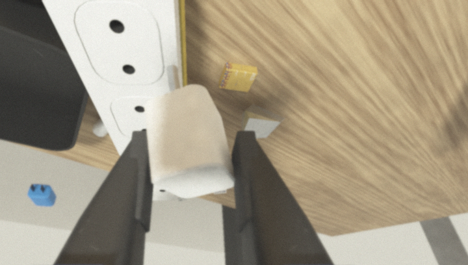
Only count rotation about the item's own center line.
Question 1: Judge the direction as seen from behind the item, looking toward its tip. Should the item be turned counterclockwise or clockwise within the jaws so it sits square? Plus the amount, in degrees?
clockwise, 20°

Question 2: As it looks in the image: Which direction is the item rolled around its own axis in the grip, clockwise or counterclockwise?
counterclockwise
